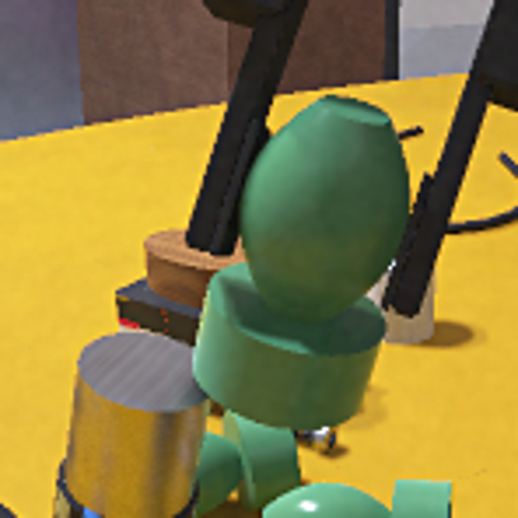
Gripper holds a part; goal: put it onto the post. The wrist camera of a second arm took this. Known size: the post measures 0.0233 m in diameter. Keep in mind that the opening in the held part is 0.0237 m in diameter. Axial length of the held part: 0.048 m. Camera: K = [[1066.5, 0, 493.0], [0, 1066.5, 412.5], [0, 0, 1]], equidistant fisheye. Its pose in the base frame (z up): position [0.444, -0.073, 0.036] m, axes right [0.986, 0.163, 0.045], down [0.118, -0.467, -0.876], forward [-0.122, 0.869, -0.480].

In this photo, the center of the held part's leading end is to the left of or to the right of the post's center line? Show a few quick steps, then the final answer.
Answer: Leading end at (278, 378), post at (147, 370)
Gap along the axis ≈ 2.3 mm
Pushed straight on, it lands at (275, 389)
Its miss has a component of 129.6 px right
Scale that way ≈ 5.99 px/mm
Offset = 129.6 / 5.99 = 21.6 mm
Answer: right

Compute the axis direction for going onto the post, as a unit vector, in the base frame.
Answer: [-0.28, 0.00, -0.96]

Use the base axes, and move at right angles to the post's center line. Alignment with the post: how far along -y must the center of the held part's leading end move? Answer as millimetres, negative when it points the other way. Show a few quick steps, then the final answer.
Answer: Move right ≈ -21.6 mm, along [0.92, 0.28, -0.27]
Move to the far side ≈ -2.6 mm, along [-0.27, 0.96, 0.08]
y: -21.6 × 0.28 + -2.6 × 0.96 = -8.5 mm
Answer: 8.5

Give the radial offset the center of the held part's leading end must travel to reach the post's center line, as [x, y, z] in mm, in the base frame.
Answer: [-19.2, -8.6, 5.6]
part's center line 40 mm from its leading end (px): (340, 157)
